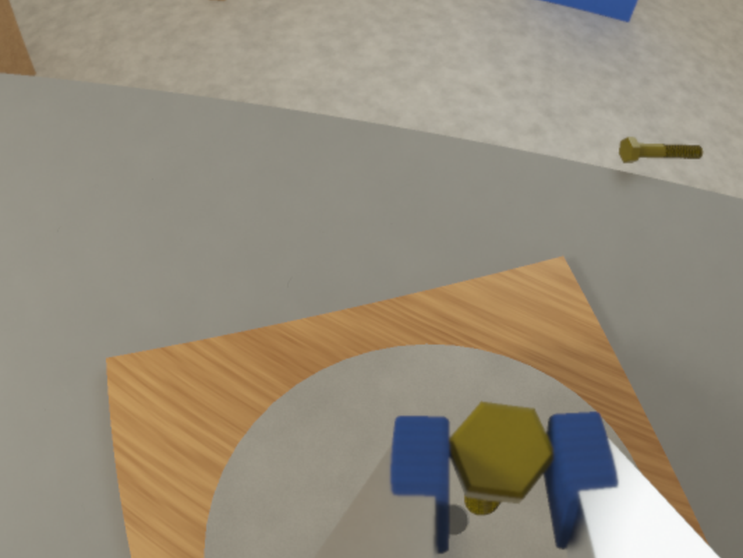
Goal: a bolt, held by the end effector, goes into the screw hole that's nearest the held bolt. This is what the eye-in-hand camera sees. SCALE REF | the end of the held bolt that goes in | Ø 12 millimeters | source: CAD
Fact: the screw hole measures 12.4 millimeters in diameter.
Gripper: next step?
Swing the bolt's tail end 9° right, pivoting on its leading end. Shift the bolt 3.5 mm left and 3.5 mm down in the image. Then guide it straight in.

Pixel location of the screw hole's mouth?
[453, 519]

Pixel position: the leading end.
[482, 498]

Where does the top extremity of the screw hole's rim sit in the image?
[453, 504]

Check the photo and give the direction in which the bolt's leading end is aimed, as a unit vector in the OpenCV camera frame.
[0.00, 0.61, 0.79]

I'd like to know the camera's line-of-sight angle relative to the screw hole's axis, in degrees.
11°

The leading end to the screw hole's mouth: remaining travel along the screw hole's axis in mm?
Can't tell exactly from nearly end-on: about 31 to 53 mm. A look from the side would settle it.

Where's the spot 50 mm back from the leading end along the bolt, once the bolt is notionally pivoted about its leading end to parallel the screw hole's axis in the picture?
[524, 469]

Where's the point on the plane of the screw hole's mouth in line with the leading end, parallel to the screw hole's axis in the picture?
[462, 510]

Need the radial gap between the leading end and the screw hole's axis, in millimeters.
5.0 mm

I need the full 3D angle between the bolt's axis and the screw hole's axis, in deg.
9°
